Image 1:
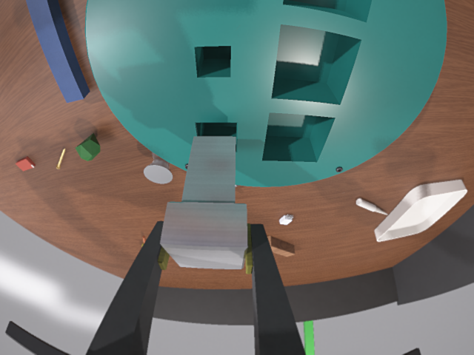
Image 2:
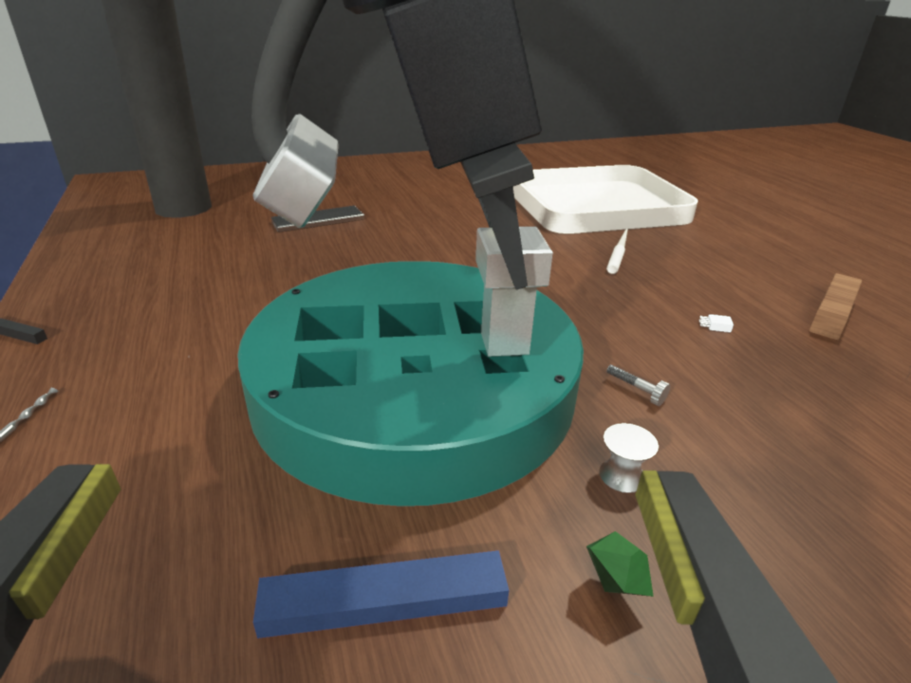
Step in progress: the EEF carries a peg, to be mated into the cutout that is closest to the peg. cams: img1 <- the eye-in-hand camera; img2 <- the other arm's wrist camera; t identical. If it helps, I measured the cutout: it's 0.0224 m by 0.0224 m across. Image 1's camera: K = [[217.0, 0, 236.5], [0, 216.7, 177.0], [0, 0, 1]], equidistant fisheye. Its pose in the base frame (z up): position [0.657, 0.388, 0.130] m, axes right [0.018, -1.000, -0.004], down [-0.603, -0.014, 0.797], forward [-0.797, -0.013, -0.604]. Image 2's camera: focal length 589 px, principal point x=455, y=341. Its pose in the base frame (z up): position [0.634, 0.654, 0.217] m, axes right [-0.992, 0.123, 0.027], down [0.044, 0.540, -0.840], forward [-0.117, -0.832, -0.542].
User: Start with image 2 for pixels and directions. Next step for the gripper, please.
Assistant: It's lined up and straight, so guide it straight in.
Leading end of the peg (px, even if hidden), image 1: x=215, y=150
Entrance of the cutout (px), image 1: x=217, y=138
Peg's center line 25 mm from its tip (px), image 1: x=212, y=187
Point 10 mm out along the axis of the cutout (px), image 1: x=216, y=150
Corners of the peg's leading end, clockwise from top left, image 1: x=195, y=136, x=234, y=136, x=233, y=162, x=199, y=162
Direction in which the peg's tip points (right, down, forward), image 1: [0.00, -0.80, 0.60]
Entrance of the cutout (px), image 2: x=503, y=359
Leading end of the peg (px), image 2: x=504, y=344
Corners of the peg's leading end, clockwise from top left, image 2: x=482, y=335, x=519, y=333, x=527, y=354, x=489, y=356
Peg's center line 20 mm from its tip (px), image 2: x=507, y=312
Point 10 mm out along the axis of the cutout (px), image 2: x=504, y=344
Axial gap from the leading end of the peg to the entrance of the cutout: 9.8 mm
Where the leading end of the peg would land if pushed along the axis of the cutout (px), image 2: x=503, y=360
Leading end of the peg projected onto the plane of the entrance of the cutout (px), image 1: x=216, y=138
